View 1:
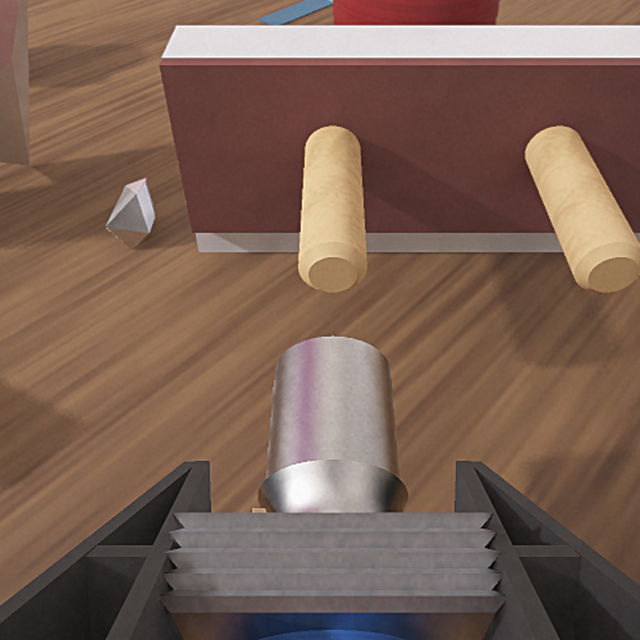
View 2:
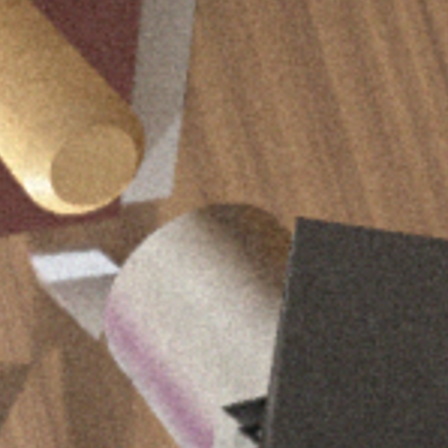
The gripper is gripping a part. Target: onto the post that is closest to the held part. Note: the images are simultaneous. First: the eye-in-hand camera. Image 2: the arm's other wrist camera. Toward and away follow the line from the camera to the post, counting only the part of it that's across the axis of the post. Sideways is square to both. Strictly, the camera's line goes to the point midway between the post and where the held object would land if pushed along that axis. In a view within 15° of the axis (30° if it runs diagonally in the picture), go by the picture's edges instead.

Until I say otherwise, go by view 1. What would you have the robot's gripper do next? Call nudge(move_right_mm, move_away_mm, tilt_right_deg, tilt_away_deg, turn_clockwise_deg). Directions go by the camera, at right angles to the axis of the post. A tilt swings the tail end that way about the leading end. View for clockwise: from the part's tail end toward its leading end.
nudge(0.0, 0.0, 0, 0, 0)
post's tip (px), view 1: (332, 275)
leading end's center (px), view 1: (332, 372)
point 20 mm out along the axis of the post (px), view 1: (332, 357)
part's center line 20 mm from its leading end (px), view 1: (332, 488)
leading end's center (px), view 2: (201, 292)
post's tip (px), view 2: (93, 166)
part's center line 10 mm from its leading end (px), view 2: (256, 357)
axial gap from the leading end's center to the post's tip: 23.1 mm
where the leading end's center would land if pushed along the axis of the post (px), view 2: (93, 166)
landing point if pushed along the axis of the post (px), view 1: (332, 275)
